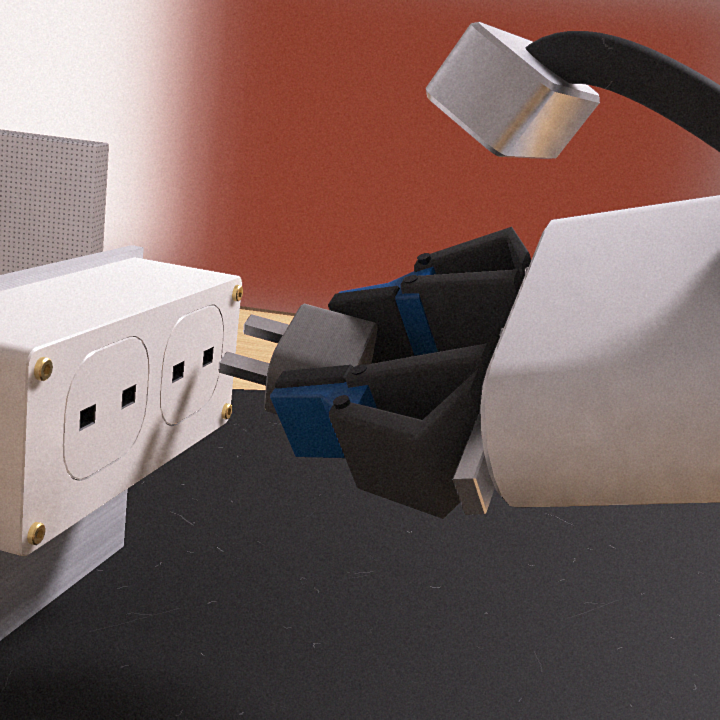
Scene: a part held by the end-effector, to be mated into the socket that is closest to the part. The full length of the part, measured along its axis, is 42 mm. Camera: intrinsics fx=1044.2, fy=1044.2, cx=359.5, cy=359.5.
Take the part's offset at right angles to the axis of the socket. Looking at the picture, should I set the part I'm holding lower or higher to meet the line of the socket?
lower

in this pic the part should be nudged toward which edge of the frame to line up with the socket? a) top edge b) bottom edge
b

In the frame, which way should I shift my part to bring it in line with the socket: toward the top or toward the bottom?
bottom

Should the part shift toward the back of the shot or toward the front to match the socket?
Toward the front

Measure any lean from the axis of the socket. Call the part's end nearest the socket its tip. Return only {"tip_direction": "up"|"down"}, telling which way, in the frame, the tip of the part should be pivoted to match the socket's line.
{"tip_direction": "down"}

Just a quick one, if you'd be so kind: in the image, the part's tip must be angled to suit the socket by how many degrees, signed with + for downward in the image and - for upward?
+4°

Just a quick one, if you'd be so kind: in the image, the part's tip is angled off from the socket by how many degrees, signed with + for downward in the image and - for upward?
-4°

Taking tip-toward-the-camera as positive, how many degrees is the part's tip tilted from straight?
7 degrees
